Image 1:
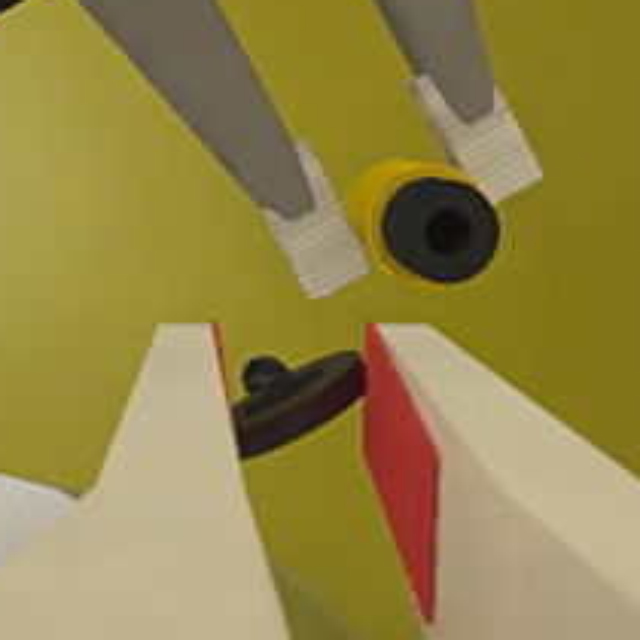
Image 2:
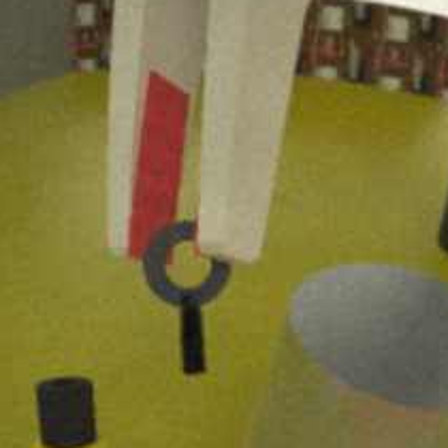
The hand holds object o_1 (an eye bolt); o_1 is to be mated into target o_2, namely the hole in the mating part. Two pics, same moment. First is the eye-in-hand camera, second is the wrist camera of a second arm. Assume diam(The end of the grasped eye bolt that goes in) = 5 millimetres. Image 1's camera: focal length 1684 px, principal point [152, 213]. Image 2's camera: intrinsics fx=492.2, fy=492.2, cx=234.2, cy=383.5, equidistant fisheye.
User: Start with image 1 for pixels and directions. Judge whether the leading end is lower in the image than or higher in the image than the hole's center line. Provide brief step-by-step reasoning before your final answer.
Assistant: Leading end at [264, 377], hole at [448, 232]
Gap along the axis ≈ 1.2 mm
Pushed straight in, it lands at [263, 376]
Its miss has a component of 143.6 px down in the image
Scale that way ≈ 9.15 px/mm
Offset = 143.6 / 9.15 = 15.7 mm
So: Lower
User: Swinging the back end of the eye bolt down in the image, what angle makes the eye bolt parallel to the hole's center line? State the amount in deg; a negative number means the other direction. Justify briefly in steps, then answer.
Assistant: Leading end at [264, 377]
20 mm back along its center line: [289, 404]
If it were straight, that would be at [277, 407]
The difference has a component of 3.2 px up in the image
At about 10.29 px/mm, that's 3.2 / 10.29 = 0.3 mm
Its back end leans asin(0.3 / 20) = 1° that way, so its leading end points down in the image
So: +1
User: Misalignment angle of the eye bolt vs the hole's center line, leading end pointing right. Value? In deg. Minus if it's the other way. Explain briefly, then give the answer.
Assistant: Leading end at [264, 377]
20 mm back along its center line: [289, 404]
If it were straight, that would be at [277, 407]
The difference has a component of 11.6 px right
At about 10.36 px/mm, that's 11.6 / 10.36 = 1.1 mm
Its back end leans asin(1.1 / 20) = 3° that way, so its leading end points left
So: -3
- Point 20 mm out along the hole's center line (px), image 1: [484, 245]
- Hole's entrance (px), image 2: [63, 382]
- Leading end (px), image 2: [194, 372]
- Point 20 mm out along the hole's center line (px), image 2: [58, 278]
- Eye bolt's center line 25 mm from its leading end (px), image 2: [186, 241]
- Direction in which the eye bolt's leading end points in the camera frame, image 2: [0.05, 0.97, 0.22]
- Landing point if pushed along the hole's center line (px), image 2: [194, 378]
